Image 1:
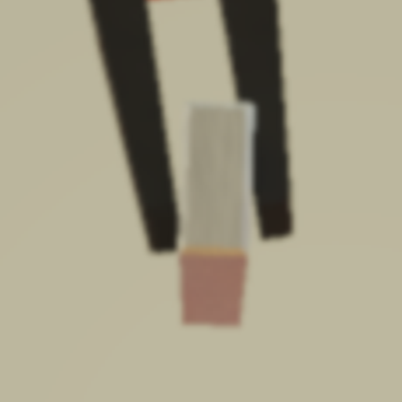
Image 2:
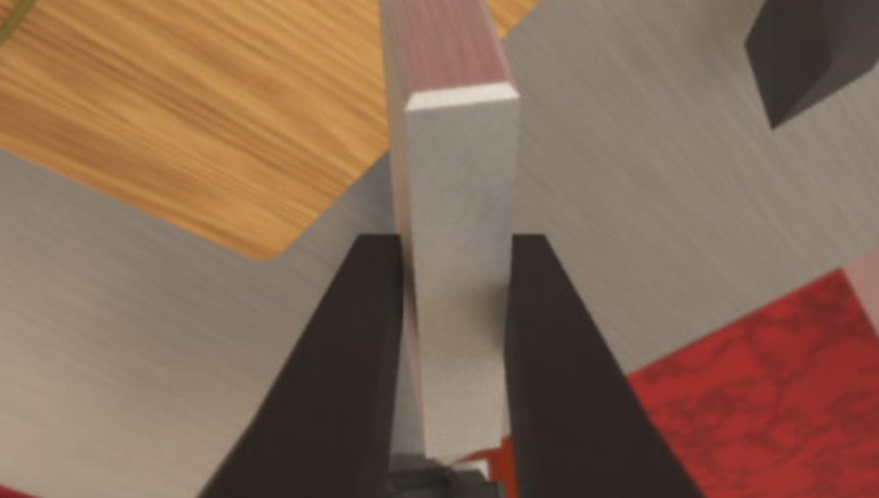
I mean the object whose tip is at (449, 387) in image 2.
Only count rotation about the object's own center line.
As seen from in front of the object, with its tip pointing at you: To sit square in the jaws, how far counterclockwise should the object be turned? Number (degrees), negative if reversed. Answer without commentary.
9.7
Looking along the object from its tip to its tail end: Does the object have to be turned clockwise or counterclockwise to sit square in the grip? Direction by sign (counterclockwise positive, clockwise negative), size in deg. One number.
9.7
